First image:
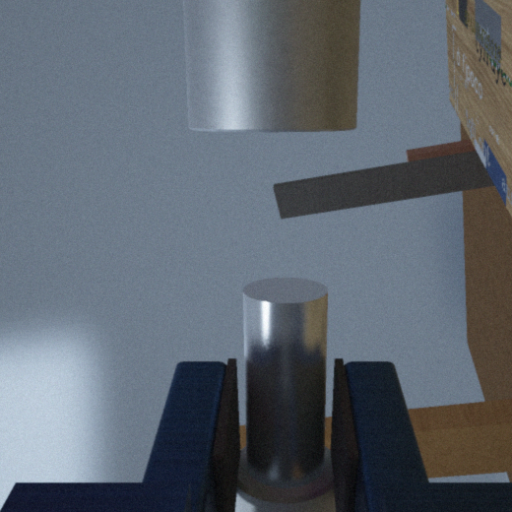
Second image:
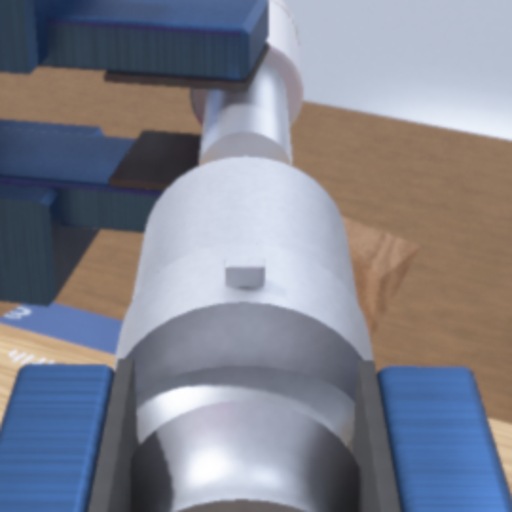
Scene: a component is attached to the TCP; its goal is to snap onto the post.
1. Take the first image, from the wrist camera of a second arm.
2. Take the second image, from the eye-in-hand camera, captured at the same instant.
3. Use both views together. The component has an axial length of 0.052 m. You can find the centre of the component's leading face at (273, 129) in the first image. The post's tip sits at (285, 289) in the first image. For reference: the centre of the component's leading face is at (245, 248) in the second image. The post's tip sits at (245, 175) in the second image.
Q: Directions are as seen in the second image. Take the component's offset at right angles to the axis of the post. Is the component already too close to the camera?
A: Yes
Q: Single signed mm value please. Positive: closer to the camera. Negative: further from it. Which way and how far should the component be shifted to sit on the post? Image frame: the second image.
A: -1.7
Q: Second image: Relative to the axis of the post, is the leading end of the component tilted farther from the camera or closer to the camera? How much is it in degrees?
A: 0°
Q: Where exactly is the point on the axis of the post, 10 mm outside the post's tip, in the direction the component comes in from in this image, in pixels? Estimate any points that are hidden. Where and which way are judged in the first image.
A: (285, 223)
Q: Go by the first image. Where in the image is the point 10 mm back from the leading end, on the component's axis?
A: (272, 52)
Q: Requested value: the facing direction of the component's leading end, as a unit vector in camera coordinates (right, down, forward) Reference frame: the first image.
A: [0.00, 0.96, 0.26]
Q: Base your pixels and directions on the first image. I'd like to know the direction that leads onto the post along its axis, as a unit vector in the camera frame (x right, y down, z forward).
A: [0.00, 0.96, 0.26]
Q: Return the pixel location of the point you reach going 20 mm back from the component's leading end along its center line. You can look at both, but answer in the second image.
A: (244, 348)
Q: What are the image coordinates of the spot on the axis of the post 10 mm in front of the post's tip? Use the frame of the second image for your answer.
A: (245, 209)
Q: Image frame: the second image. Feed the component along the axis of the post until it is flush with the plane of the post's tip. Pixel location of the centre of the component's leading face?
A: (246, 163)
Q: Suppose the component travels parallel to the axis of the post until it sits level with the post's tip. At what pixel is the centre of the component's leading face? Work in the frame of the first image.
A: (273, 289)
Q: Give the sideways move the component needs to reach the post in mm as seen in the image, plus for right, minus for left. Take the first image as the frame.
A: +1.7 mm
